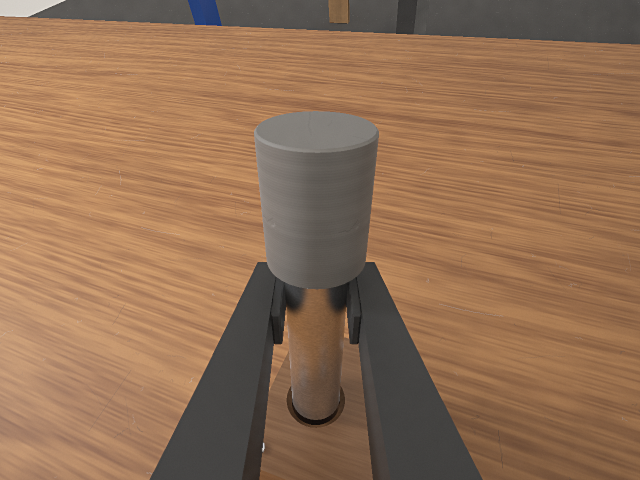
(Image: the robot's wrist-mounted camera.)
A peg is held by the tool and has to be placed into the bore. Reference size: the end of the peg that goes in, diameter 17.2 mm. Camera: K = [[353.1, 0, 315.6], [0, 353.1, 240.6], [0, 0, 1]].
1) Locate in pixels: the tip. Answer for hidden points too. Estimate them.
(315, 396)

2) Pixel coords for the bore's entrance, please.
(315, 398)

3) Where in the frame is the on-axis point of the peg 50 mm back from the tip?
(316, 295)

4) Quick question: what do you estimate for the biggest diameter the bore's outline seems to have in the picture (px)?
48 px

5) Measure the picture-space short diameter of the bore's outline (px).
45 px

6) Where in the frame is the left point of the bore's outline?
(291, 398)

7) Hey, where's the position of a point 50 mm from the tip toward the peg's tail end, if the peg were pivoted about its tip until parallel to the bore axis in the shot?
(315, 295)

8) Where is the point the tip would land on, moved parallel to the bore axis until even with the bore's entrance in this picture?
(315, 398)

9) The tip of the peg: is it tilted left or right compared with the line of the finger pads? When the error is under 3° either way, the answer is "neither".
neither

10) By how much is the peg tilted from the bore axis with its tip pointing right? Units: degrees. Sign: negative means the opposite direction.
0

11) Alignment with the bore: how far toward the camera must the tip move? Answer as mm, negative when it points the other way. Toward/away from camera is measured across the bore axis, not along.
0
